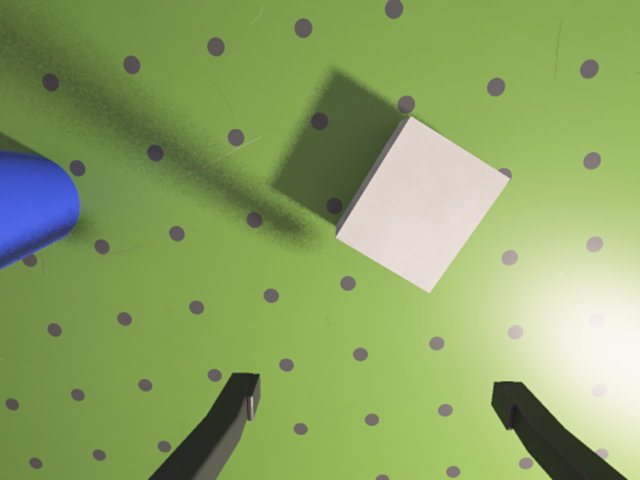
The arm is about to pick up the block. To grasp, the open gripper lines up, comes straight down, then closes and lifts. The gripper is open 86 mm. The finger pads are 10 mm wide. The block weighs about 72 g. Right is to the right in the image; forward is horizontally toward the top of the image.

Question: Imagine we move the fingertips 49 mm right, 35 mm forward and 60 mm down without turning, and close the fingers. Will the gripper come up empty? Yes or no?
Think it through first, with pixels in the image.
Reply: Open fingertips: (376, 254) and (551, 258)
Their height above the table: 5 mm
Way in: a finger hits the block at (380, 264).
Answer: Yes

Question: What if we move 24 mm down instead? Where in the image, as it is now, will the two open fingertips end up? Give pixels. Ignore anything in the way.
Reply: (271, 352) and (469, 358)

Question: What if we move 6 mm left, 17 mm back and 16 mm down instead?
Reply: (255, 397) and (458, 404)

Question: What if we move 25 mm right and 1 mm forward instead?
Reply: (326, 383) and (561, 390)

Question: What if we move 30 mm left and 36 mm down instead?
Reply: (211, 338) and (395, 344)
